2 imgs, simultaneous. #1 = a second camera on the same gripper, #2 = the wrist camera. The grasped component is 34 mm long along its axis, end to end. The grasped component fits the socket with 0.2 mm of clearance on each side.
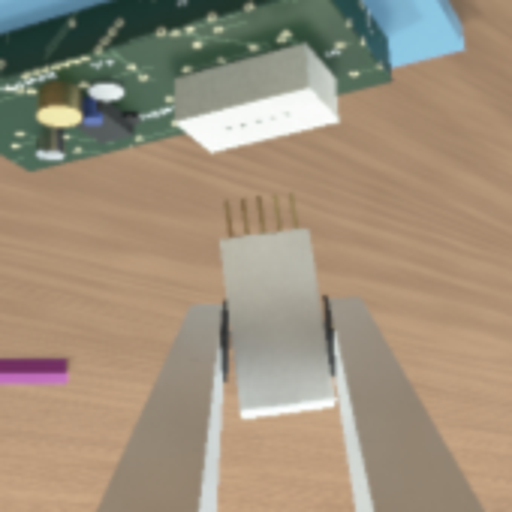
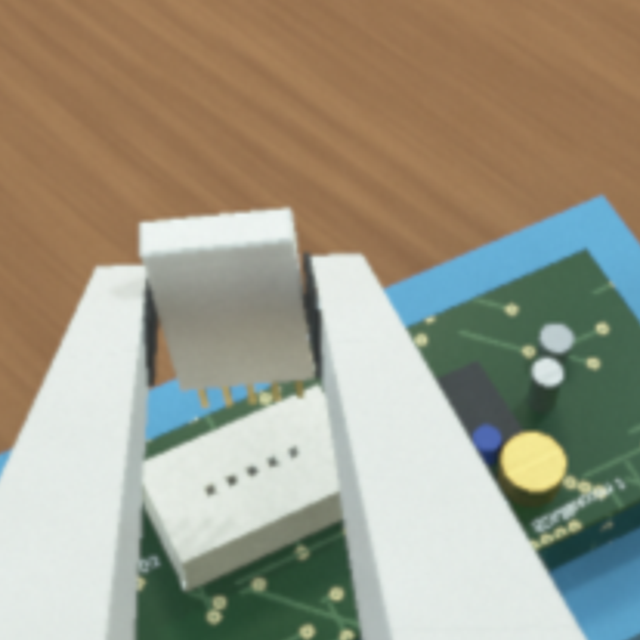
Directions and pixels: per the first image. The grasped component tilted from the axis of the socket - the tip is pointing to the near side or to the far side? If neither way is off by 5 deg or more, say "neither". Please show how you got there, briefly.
Tip at x=258, y=197
30 mm back along its center line: x=284, y=382
If it were straight, that would be at x=269, y=386
The difference has a component of 1.6 px to the near side
At about 1.52 px/mm, that's 1.6 / 1.52 = 1.1 mm
Its back end leans asin(1.1 / 30) = 2° that way, so its tip points to the far side
Answer: neither
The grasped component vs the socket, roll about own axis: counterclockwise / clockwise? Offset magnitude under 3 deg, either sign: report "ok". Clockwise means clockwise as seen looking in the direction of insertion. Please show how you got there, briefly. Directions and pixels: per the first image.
Across its tip, its midline runs from x=224, y=201 to x=293, y=192
Matched to the socket, that would run from x=227, y=206 to x=290, y=187
So it's rolled about 23° clockwise
Answer: Clockwise
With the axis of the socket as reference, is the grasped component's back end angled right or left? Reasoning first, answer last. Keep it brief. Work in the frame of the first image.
Tip at x=258, y=197
30 mm back along its center line: x=284, y=382
If it were straight, that would be at x=269, y=386
The difference has a component of 15.5 px right
At about 6.84 px/mm, that's 15.5 / 6.84 = 2.3 mm
Its back end leans asin(2.3 / 30) = 4° that way, so its tip points left
Answer: Right
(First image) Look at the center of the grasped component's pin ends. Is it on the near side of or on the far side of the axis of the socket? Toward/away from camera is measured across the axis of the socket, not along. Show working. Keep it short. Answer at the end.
The first image: tip at x=258, y=197, socket at x=257, y=121
The second image: tip at x=253, y=400, socket at x=252, y=470
Let g be the gap along the axis, d the offset away from the first image's camera, and s the offset to the right in the first image
s ≈ -0.5 mm
In the first image it looks 11.8 mm out along the axis: 0.9 g + 0.44 d = 11.8
In the second image it looks 7.3 mm out along the axis: 0.44 g + 0.9 d + 0.01 s = 7.3
Solving: g = 12.0 mm, d = 2.2 mm
Answer: Far side
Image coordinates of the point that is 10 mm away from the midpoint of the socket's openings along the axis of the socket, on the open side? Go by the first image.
x=260, y=179
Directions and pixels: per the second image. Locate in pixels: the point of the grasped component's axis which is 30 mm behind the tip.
x=221, y=253
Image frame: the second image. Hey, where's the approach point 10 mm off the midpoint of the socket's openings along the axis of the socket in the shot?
x=250, y=428
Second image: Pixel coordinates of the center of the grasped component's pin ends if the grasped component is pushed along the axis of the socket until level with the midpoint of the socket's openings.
x=255, y=452
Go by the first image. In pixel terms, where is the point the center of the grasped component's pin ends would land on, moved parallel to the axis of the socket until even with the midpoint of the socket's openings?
x=255, y=128
